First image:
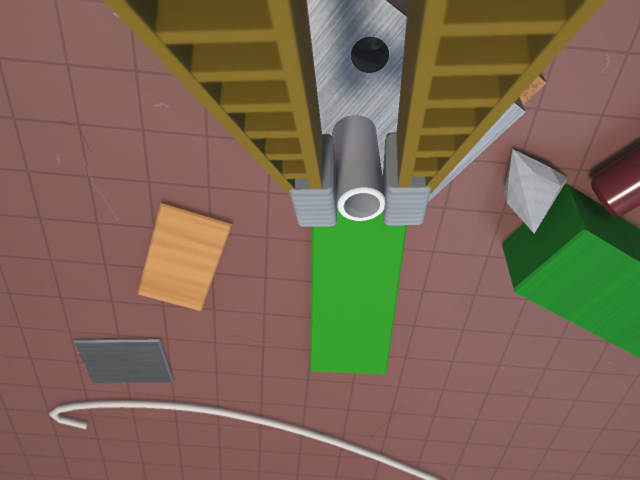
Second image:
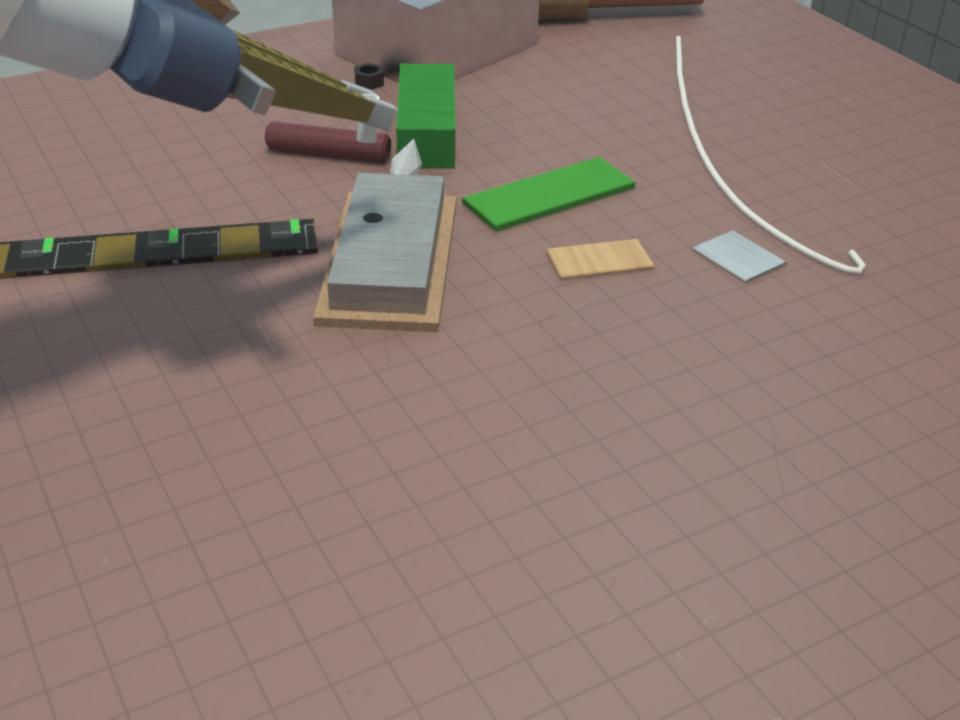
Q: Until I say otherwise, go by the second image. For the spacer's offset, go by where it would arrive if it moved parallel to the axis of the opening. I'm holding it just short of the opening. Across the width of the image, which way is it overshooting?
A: To the left.
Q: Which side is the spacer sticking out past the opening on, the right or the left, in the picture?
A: left
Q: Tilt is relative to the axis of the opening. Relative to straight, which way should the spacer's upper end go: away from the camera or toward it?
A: Its upper end should go toward the camera.
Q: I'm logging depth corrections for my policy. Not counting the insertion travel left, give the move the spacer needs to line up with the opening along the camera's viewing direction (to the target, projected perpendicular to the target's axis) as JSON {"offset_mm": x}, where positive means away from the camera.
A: {"offset_mm": 5.1}
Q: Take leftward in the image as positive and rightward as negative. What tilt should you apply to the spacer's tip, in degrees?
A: -6.6°
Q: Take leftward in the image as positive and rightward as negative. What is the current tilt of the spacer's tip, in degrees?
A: 6.6°
